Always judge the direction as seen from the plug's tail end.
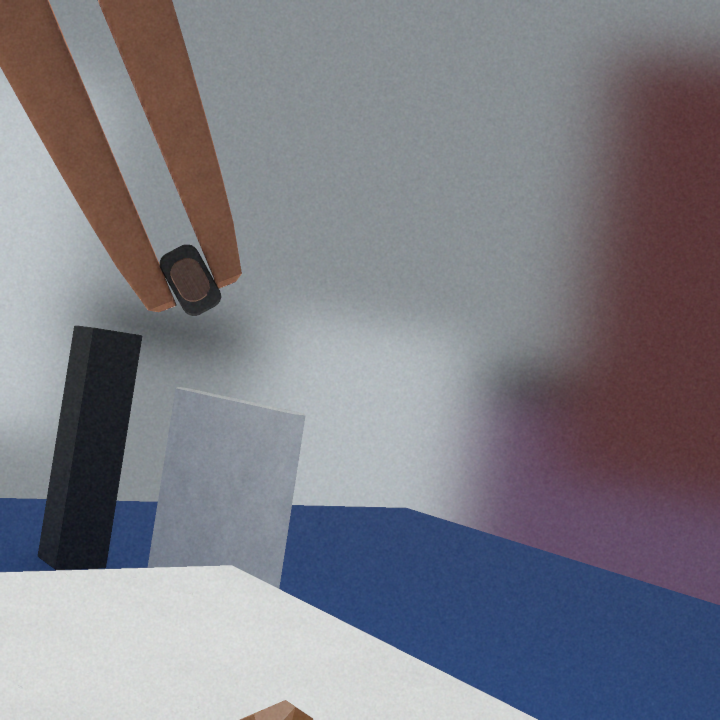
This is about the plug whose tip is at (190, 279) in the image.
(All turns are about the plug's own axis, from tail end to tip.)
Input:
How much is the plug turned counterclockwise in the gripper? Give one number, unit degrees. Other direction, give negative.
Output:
-6
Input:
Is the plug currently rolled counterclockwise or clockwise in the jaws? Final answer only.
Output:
clockwise
